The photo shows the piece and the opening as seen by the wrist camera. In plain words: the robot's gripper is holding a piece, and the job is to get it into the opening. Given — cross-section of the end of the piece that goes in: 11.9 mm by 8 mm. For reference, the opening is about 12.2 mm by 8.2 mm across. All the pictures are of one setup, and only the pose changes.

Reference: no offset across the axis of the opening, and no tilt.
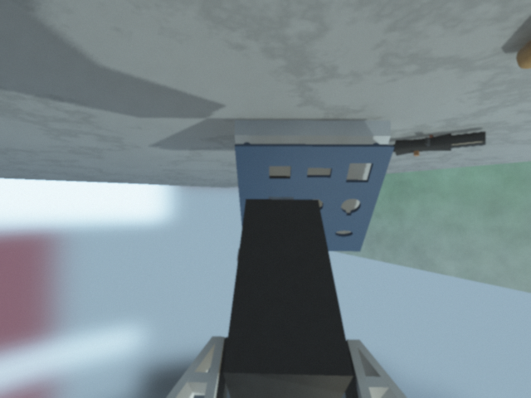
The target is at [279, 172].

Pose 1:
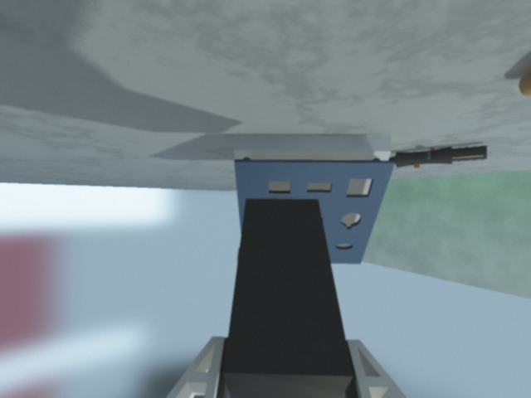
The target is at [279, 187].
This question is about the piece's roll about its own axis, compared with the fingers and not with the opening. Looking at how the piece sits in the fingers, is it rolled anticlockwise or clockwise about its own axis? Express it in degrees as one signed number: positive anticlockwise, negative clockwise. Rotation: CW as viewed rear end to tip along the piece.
0
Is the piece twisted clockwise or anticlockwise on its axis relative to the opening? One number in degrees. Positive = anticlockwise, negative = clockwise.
0
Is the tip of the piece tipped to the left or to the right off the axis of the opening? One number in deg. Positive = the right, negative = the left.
0
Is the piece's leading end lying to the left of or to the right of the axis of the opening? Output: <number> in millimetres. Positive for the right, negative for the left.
0.3
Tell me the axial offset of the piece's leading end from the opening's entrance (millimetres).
20.4

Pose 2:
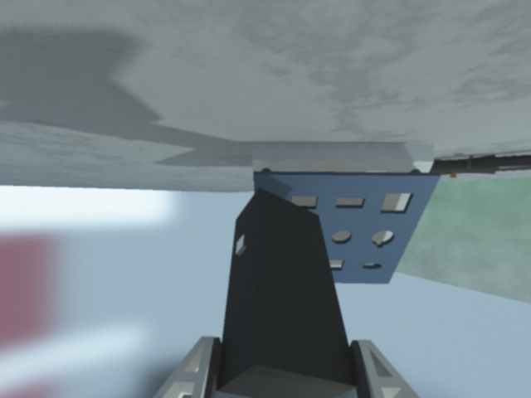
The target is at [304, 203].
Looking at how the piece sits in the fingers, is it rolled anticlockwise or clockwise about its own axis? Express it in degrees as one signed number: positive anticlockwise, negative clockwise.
-31
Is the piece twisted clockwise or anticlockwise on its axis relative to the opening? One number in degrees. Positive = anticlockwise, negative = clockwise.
-31
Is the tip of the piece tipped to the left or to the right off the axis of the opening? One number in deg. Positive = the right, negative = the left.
-2
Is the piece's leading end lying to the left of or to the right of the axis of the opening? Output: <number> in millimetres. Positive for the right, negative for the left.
-13.6
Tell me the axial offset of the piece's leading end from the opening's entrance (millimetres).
0.4

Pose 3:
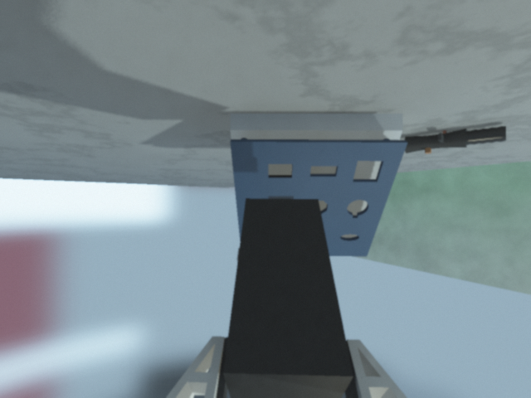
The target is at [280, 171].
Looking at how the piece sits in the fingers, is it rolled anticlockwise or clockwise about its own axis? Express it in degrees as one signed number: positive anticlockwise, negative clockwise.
0
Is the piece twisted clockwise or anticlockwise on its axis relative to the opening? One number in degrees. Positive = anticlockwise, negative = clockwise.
0
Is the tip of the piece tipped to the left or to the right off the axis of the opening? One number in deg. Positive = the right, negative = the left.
0
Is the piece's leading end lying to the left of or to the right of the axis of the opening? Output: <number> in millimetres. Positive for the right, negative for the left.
-0.2
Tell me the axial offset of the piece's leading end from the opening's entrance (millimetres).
15.3

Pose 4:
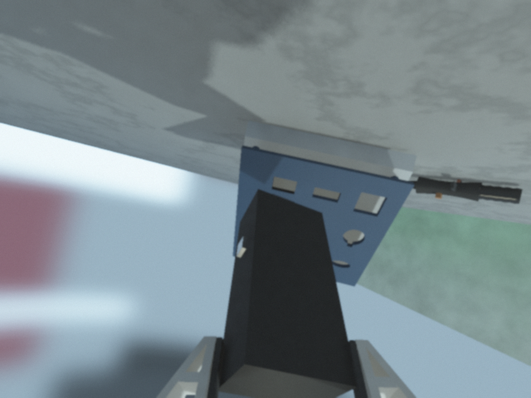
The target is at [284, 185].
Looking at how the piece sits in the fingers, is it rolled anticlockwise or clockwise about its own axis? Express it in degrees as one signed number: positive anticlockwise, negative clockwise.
-25
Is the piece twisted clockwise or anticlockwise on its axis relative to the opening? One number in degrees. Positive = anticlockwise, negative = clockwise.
-17
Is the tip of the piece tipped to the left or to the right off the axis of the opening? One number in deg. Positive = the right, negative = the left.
-10
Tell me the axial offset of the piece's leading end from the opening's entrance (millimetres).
12.6

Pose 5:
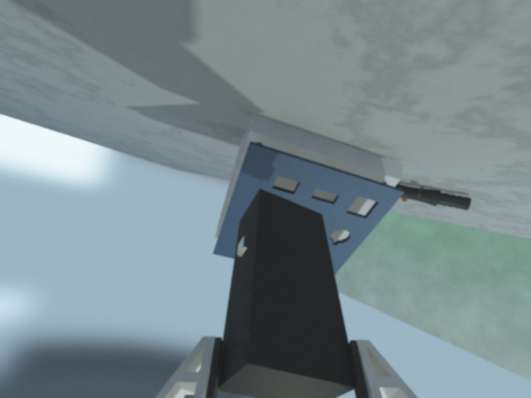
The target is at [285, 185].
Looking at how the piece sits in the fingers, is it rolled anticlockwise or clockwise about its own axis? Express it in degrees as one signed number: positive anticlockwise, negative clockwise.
-27
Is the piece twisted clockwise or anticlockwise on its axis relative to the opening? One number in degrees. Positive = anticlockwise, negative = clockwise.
-8
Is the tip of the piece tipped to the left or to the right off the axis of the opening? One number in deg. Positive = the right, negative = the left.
0
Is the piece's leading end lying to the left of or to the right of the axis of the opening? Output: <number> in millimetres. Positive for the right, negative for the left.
-3.4
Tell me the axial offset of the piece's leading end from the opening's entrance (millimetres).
10.9

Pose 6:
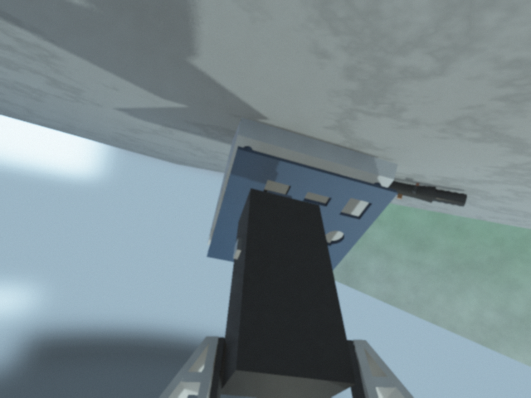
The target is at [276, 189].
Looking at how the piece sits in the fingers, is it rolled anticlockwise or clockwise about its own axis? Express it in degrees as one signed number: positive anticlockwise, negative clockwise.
-18
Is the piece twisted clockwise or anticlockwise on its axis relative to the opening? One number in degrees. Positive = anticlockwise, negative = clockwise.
0
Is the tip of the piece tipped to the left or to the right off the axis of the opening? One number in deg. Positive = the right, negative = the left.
0
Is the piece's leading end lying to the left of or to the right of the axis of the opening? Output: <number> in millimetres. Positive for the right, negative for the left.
0.0
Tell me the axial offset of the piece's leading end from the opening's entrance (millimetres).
7.2

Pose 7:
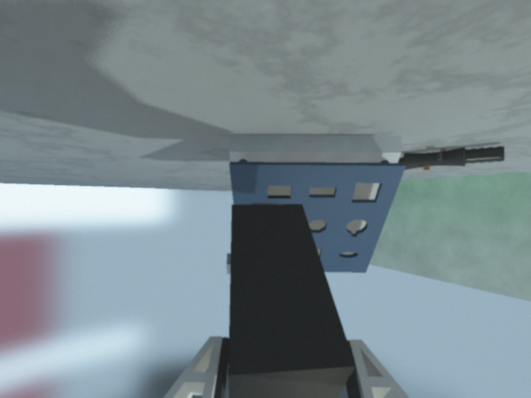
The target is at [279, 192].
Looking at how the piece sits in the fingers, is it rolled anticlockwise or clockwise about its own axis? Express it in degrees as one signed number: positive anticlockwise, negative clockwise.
-4
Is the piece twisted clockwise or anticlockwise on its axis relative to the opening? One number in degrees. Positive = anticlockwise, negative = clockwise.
-4
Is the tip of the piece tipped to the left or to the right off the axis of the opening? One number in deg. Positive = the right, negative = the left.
-7
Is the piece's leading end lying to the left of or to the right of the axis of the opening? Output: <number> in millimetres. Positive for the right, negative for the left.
-7.6
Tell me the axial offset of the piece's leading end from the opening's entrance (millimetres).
9.4
